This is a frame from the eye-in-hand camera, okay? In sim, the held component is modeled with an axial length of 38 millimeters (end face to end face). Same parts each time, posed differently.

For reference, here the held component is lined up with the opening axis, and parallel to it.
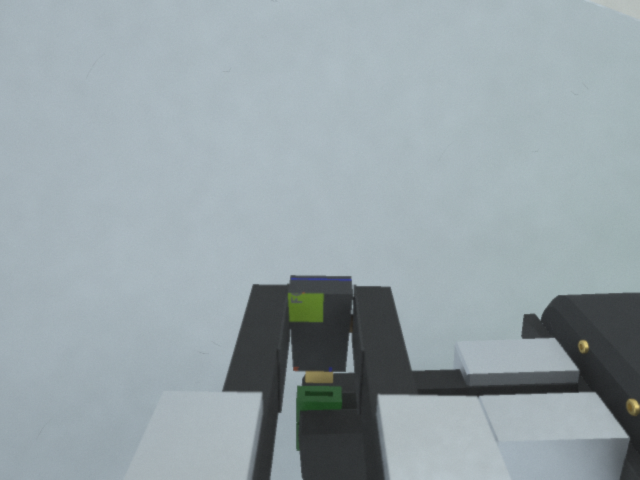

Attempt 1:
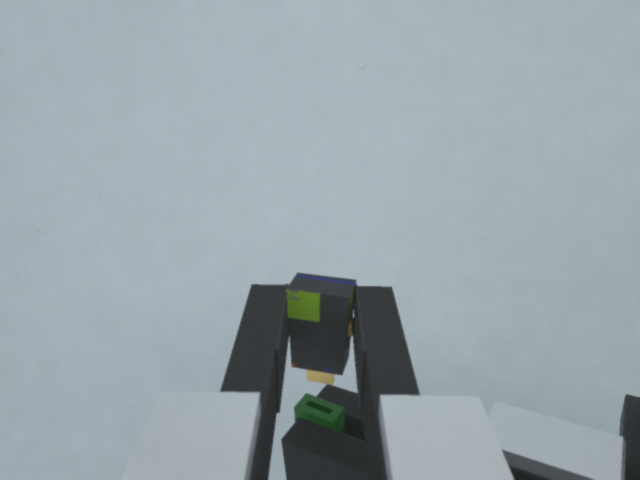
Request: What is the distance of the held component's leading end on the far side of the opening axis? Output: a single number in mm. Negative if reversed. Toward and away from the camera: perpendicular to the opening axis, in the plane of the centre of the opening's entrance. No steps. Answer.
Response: 1

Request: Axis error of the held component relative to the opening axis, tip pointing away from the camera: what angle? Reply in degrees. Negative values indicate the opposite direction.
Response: -3

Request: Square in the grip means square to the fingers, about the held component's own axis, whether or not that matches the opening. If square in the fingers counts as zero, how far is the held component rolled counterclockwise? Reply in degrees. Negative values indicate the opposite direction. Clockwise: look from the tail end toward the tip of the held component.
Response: -14

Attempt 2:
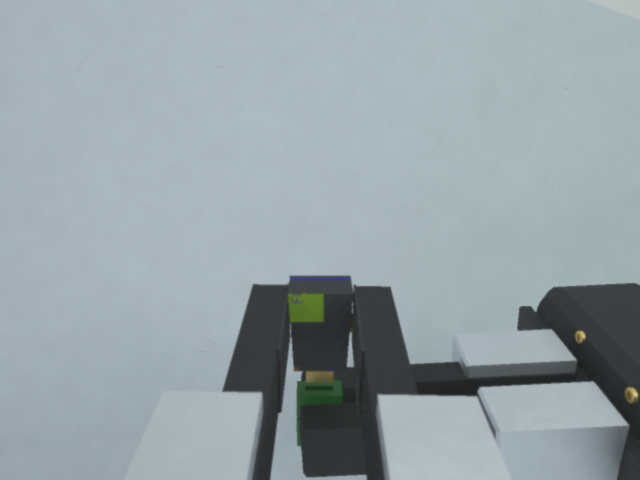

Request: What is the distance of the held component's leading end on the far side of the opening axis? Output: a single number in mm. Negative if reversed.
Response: 0

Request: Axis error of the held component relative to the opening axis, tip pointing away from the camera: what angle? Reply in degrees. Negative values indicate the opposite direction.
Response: 0

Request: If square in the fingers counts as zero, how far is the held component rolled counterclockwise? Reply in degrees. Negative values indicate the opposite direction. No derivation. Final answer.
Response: 1

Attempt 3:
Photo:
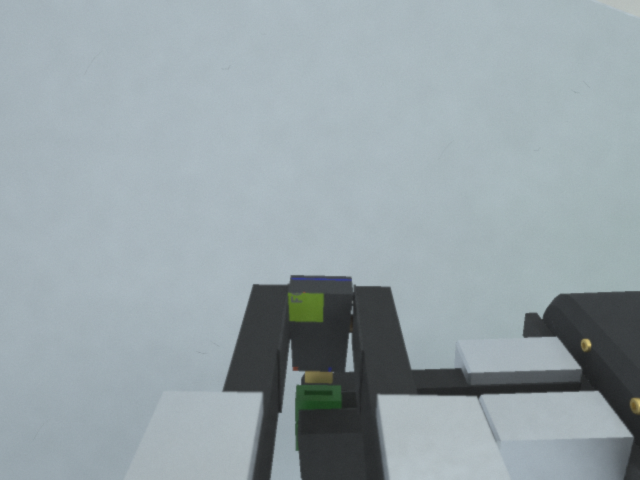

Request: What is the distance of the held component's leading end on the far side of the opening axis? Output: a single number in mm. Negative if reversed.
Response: 2

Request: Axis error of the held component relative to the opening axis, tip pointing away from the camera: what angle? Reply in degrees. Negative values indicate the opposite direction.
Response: 0

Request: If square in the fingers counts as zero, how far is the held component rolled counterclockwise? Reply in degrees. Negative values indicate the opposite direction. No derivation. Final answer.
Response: 0

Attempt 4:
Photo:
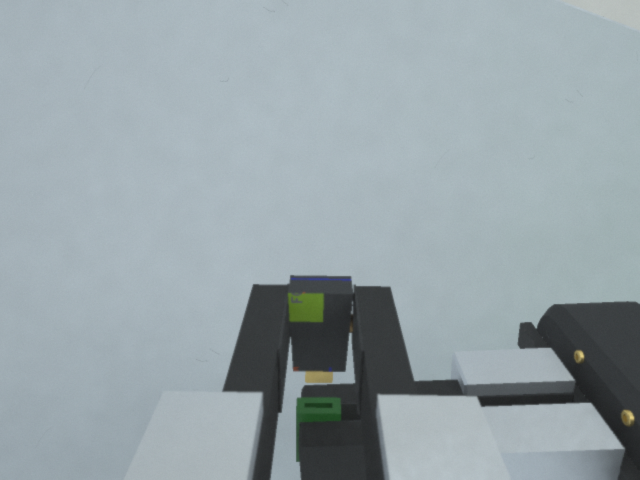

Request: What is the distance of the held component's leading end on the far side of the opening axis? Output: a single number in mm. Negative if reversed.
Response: 0

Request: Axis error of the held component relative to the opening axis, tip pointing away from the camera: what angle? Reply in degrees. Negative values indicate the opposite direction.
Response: 0

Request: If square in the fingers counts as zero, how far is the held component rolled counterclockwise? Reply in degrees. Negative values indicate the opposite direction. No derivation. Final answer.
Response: 1

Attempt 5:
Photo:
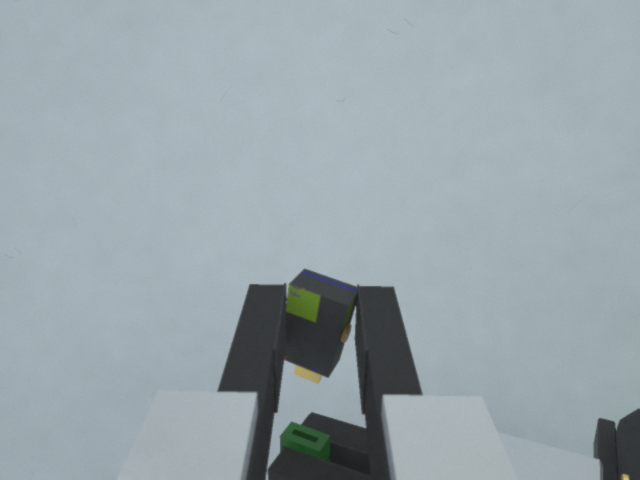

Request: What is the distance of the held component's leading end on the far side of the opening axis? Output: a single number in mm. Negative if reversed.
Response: 6

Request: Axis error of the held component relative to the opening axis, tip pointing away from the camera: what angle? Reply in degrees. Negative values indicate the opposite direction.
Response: 4

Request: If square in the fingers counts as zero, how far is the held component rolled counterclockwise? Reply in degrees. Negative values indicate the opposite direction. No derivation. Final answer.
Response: -21

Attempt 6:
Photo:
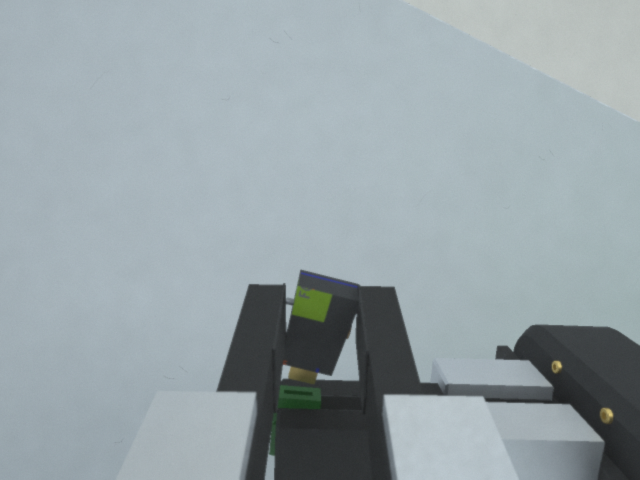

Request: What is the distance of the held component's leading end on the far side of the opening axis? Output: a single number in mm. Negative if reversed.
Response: 1

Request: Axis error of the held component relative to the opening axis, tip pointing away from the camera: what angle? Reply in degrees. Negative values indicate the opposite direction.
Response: 8

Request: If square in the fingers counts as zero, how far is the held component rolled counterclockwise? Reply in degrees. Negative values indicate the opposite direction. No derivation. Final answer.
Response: -1

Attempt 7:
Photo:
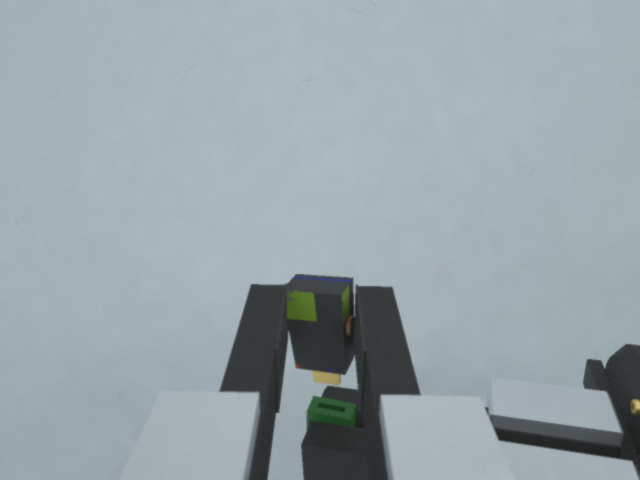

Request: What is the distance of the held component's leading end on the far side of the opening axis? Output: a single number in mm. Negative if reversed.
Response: 0

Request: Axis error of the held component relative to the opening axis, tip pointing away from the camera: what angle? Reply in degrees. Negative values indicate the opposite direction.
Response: -1

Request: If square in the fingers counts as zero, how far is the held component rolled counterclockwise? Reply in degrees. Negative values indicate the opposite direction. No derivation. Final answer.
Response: -19
